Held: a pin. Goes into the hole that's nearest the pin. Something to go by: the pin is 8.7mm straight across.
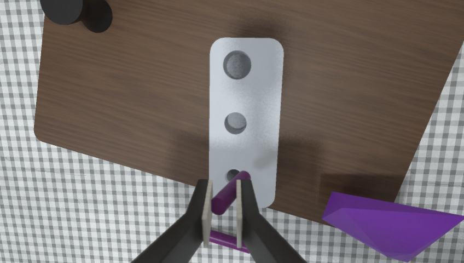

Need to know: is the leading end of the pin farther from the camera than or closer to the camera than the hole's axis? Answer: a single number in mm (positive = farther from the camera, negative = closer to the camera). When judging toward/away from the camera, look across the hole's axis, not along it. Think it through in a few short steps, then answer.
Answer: Leading end at [244, 177], hole at [233, 177]
Gap along the axis ≈ 11.6 mm
Pushed straight in, it lands at [245, 171]
Its miss has a component of 8.4 px closer to the camera
Scale that way ≈ 1.42 px/mm
Offset = 8.4 / 1.42 = 5.9 mm
Answer: -5.9

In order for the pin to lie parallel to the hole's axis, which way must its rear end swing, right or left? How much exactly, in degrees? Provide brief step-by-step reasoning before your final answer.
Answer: Leading end at [244, 177]
30 mm back along its center line: [226, 196]
If it were straight, that would be at [240, 198]
The difference has a component of 14.0 px left
At about 1.97 px/mm, that's 14.0 / 1.97 = 7.1 mm
Its rear end leans asin(7.1 / 30) = 14° that way, so its leading end points right
Answer: Right, 14°

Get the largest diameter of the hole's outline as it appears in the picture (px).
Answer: 15 px

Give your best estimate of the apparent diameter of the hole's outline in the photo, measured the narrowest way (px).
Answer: 14 px

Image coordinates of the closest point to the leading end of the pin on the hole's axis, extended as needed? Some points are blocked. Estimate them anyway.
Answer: [232, 183]
